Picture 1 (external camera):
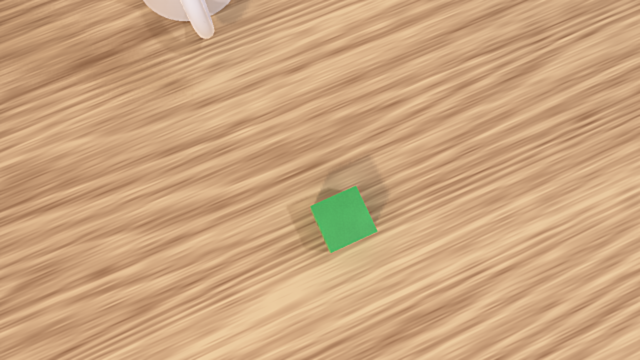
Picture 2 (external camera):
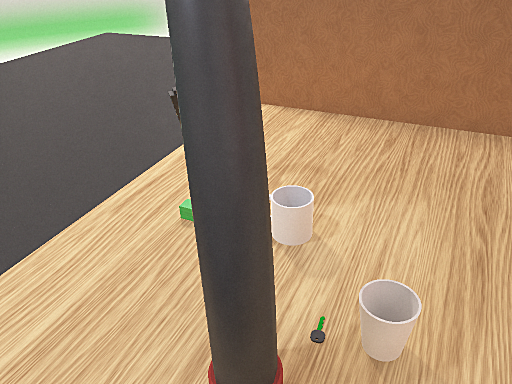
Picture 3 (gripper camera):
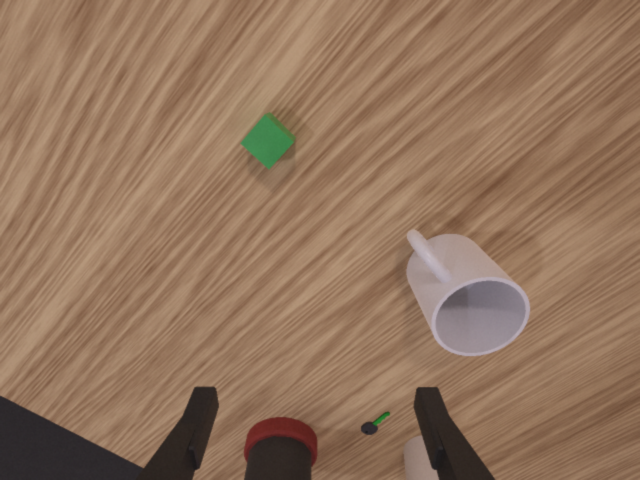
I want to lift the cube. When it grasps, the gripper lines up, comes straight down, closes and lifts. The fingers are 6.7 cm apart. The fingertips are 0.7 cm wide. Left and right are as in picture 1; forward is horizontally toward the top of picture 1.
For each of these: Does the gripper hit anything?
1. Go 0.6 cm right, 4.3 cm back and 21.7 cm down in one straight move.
Yes.
